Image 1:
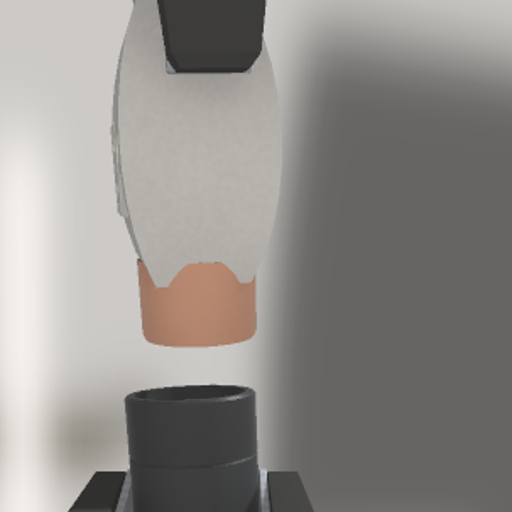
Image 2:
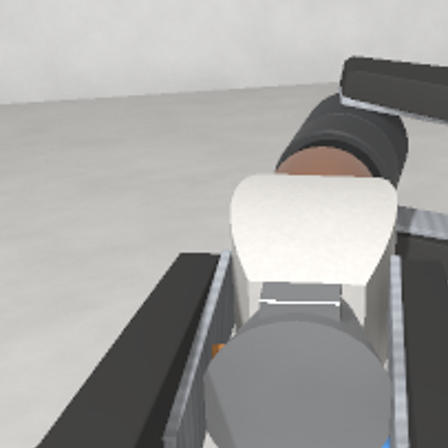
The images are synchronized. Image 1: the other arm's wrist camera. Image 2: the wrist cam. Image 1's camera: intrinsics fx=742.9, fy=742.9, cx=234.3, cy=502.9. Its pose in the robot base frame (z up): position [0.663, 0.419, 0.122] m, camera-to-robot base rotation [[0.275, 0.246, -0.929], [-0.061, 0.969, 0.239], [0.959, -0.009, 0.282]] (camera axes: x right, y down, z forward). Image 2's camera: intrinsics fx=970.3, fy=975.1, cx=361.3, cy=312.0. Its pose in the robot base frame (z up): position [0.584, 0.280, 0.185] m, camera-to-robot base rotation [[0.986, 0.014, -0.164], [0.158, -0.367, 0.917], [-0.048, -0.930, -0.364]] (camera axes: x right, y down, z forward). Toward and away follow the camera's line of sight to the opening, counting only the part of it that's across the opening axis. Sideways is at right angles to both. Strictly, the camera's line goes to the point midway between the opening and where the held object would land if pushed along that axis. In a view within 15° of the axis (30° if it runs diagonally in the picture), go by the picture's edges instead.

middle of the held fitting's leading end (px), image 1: (200, 336)
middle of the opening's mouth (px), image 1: (190, 392)
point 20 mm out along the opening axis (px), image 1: (181, 252)
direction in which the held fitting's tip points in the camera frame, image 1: [0.03, 0.92, 0.40]
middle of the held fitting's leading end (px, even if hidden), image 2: (323, 197)
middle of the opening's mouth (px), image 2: (332, 190)
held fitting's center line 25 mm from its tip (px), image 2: (314, 270)
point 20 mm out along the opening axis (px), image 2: (307, 239)
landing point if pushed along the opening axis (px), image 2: (333, 178)
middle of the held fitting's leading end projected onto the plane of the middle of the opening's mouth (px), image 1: (203, 391)

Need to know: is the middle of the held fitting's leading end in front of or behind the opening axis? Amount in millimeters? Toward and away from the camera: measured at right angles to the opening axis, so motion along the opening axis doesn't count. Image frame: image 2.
1.8 mm in front

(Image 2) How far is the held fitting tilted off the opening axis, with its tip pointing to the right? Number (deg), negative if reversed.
-8

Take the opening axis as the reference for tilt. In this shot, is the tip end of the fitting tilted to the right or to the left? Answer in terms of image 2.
It's tilted to the left.

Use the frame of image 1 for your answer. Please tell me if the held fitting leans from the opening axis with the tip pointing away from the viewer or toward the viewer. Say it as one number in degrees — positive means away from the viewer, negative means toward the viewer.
8
